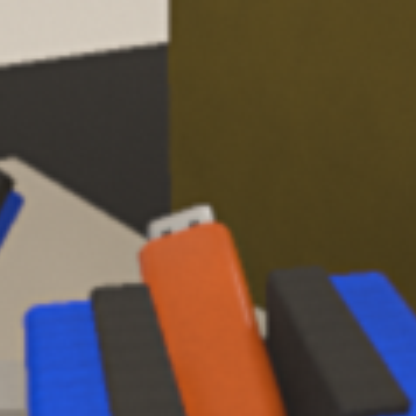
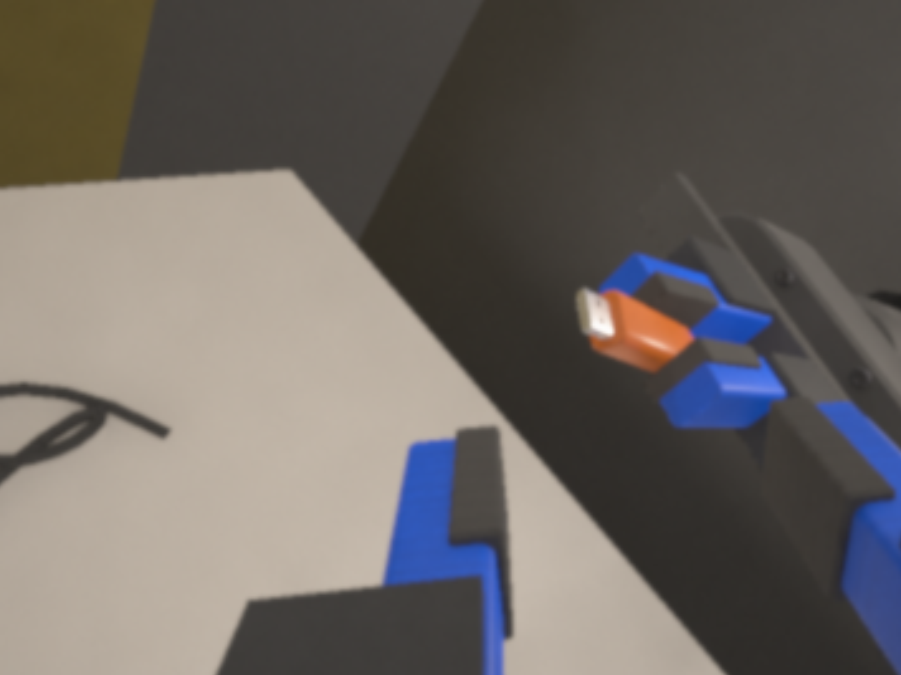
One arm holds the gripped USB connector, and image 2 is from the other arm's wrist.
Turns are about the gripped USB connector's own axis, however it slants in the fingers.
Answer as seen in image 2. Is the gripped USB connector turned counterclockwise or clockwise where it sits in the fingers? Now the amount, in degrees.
18° clockwise
